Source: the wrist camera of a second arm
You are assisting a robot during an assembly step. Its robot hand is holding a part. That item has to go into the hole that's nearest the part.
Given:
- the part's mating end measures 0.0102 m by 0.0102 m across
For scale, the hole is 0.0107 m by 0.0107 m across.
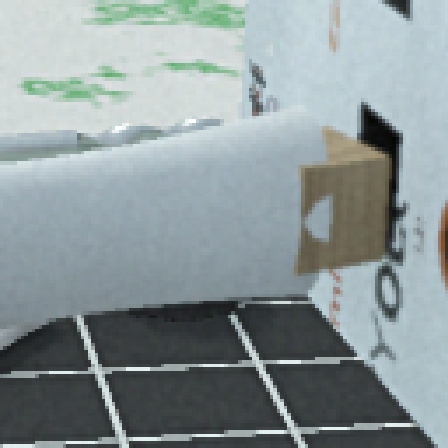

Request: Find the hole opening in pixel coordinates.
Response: (376, 174)
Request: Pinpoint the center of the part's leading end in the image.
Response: (358, 192)
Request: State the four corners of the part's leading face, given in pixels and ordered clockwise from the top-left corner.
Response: (333, 128), (390, 157), (384, 257), (328, 224)
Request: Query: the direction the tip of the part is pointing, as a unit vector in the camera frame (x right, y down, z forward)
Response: [0.82, -0.09, 0.57]
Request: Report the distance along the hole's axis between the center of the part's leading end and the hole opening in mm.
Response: 1.7 mm
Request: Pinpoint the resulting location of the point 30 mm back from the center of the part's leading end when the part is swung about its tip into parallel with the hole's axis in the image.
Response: (40, 208)
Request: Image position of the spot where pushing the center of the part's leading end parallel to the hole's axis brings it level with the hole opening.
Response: (375, 191)
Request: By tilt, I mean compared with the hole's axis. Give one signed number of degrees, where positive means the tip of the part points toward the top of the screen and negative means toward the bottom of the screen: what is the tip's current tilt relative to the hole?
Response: 5
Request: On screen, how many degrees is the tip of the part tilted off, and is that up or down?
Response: 5°, up
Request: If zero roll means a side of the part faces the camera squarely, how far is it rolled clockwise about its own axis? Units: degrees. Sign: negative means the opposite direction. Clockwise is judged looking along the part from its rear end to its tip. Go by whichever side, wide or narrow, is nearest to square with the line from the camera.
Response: 22
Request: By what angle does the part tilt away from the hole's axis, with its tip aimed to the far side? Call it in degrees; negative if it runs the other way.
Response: 13
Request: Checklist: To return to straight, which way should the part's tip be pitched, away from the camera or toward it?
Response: The tip should be pitched 13° toward the camera.
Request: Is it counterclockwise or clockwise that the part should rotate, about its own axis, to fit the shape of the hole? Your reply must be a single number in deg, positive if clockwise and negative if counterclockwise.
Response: 0
